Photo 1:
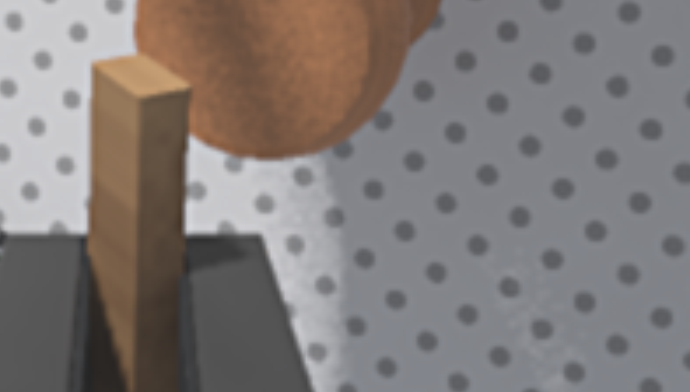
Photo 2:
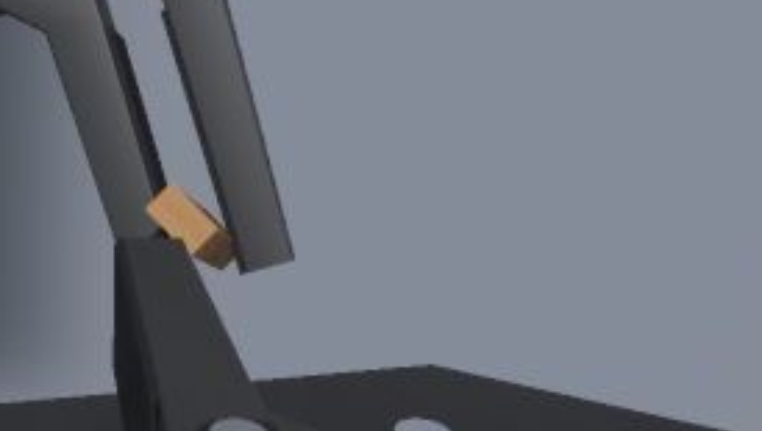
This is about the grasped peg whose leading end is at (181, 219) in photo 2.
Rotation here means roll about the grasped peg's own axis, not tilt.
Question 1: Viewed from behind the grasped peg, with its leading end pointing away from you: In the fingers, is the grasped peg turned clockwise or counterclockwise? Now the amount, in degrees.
clockwise, 29 degrees
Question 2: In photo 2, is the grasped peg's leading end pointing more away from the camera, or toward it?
toward
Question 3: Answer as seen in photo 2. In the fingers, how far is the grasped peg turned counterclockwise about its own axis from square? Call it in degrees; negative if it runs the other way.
29
